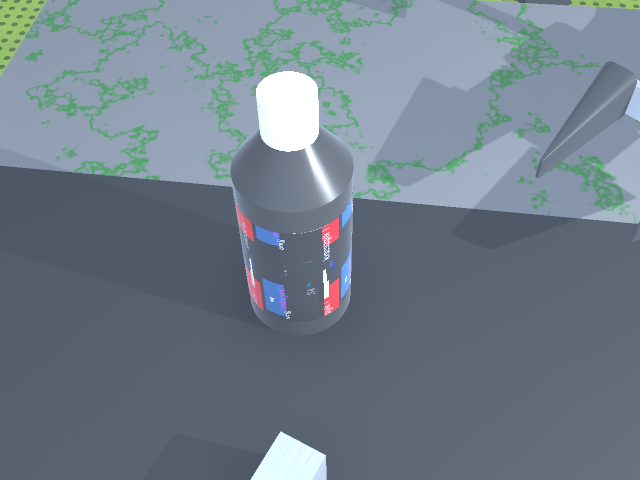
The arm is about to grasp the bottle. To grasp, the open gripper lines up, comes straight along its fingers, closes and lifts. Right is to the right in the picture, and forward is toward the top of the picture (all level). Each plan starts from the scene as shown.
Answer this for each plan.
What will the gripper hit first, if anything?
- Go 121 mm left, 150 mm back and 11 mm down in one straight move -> Nothing
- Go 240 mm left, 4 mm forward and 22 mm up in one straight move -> The bottle
